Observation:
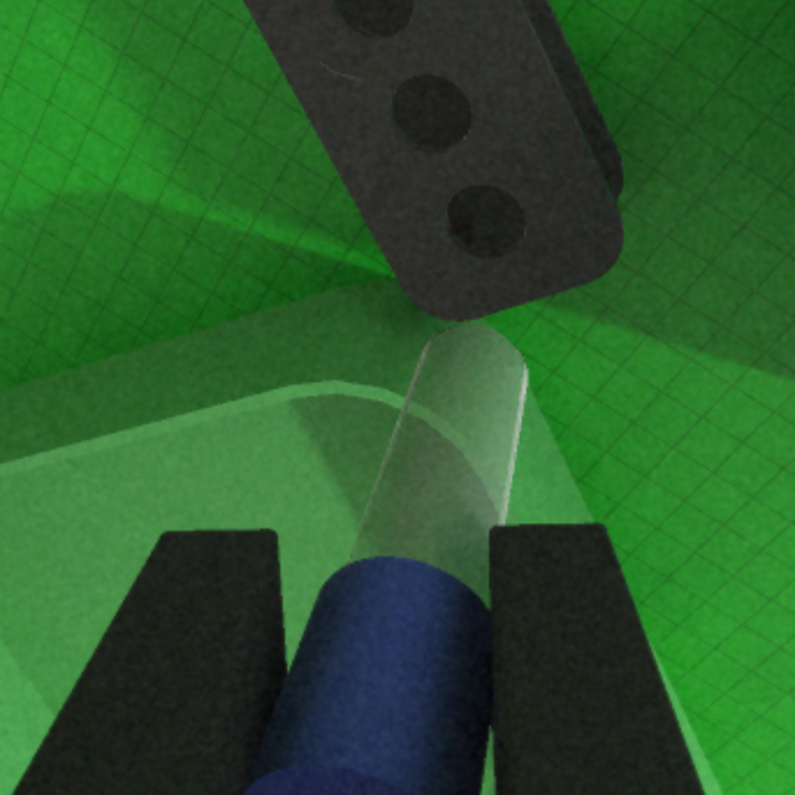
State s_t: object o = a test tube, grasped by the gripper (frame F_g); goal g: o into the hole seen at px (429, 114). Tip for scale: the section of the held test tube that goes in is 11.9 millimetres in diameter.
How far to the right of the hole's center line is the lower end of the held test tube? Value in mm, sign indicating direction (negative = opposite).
17.0

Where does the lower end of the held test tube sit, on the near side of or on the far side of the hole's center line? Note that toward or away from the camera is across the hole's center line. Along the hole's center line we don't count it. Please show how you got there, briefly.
Leading end at (474, 366), hole at (429, 114)
Gap along the axis ≈ 38.6 mm
Pushed straight in, it lands at (515, 206)
Its miss has a component of 53.0 px to the far side
Scale that way ≈ 6.03 px/mm
Offset = 53.0 / 6.03 = 8.8 mm
So: far side
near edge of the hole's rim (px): (443, 77)
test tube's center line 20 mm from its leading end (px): (438, 505)
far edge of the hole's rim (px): (416, 150)
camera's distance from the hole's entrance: 12.8 cm
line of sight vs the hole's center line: 24 deg
